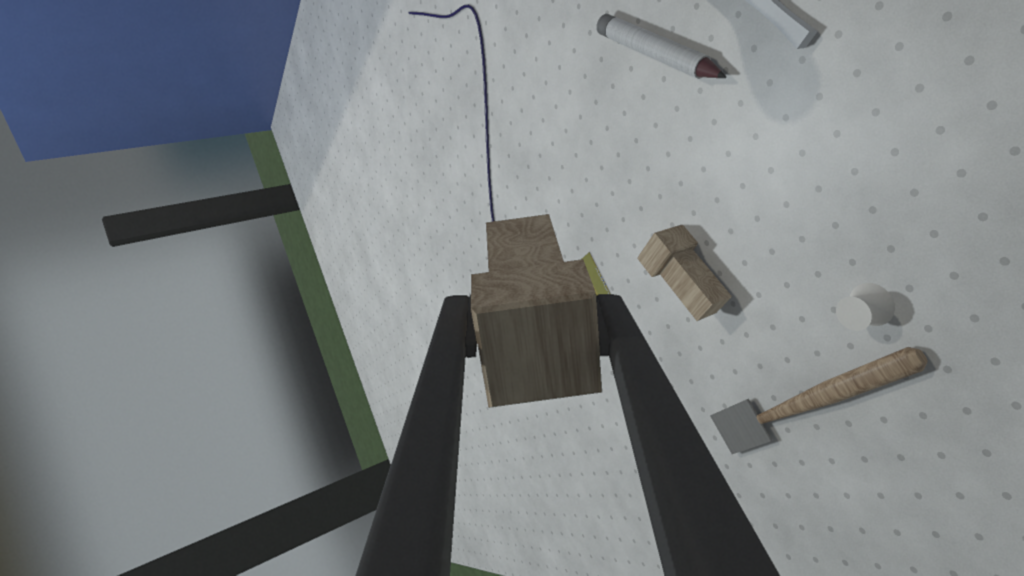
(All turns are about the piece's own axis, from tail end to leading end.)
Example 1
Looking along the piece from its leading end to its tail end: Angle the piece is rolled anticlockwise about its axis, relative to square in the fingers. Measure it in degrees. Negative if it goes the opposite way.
-7
